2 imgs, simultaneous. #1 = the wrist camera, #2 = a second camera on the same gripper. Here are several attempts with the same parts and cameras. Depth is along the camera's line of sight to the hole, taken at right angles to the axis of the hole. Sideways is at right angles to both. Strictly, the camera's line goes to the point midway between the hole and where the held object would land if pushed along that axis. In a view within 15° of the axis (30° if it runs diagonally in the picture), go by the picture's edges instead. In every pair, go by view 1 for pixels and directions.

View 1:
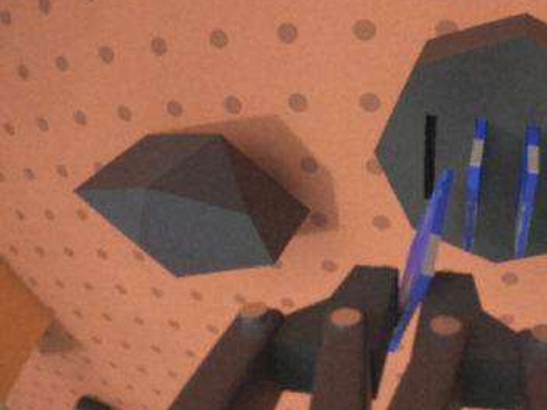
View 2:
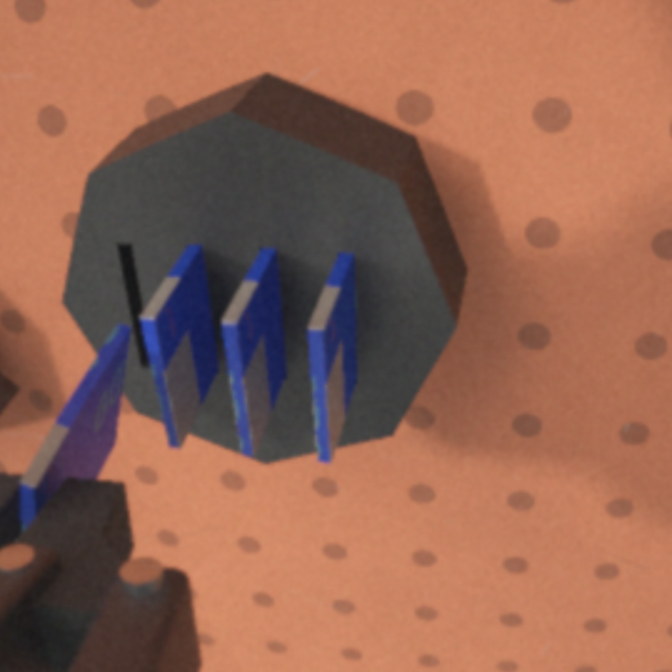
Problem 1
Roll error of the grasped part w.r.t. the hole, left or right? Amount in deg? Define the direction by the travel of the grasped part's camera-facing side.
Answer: Right, 18°
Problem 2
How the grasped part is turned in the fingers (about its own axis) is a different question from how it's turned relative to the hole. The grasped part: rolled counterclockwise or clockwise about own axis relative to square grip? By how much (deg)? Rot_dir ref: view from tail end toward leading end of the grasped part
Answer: Clockwise, 18°
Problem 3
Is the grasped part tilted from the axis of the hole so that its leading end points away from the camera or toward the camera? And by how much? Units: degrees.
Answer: 0°
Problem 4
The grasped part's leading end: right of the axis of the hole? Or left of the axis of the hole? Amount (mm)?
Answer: Right, 3.2 mm

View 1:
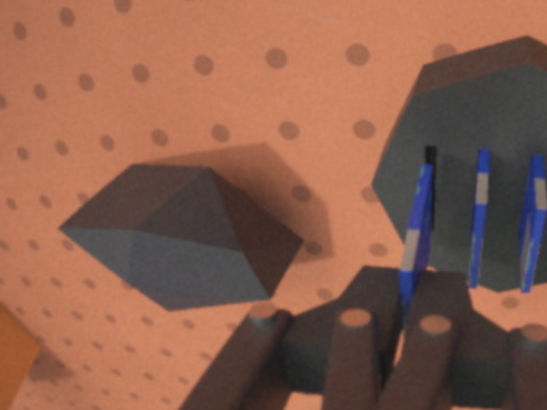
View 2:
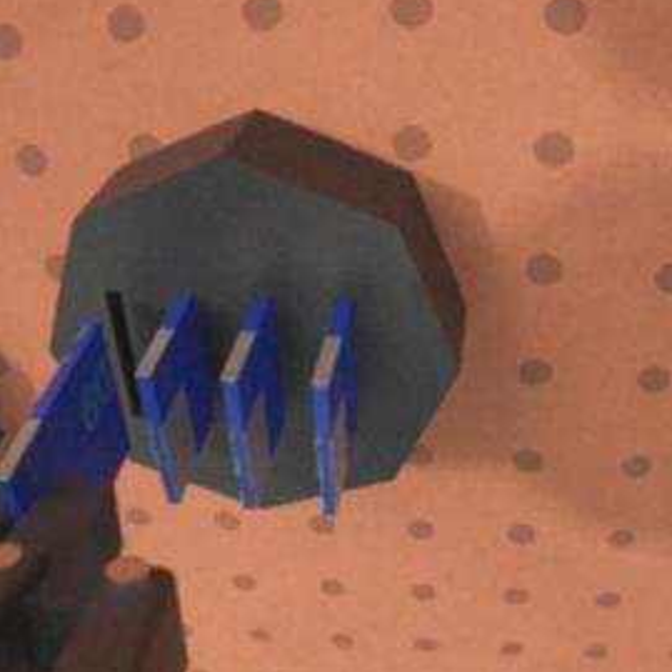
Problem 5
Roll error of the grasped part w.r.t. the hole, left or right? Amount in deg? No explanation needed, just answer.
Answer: 0°
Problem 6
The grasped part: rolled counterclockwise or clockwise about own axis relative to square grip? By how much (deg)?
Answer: 0°
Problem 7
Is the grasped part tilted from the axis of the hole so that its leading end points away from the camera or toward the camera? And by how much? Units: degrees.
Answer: 0°
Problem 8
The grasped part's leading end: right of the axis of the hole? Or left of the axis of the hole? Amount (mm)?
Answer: 0.0 mm

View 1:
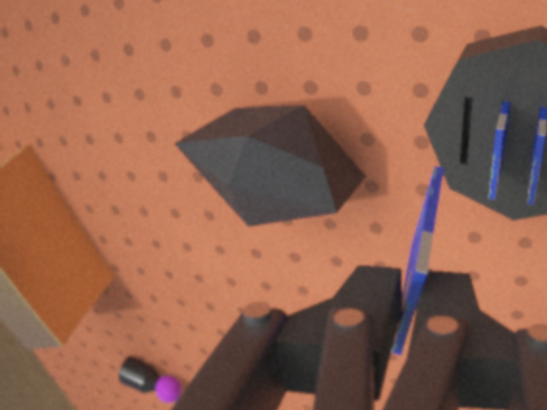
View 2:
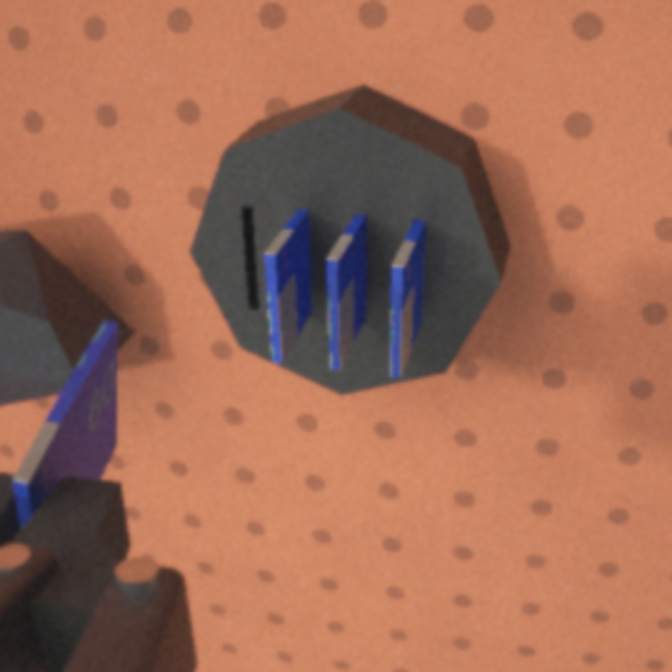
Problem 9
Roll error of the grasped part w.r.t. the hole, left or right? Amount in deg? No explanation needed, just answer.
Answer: Right, 12°
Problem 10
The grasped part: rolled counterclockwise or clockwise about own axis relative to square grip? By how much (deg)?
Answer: Clockwise, 12°
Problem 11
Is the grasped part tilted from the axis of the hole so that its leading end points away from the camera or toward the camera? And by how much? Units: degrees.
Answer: Toward, 1°
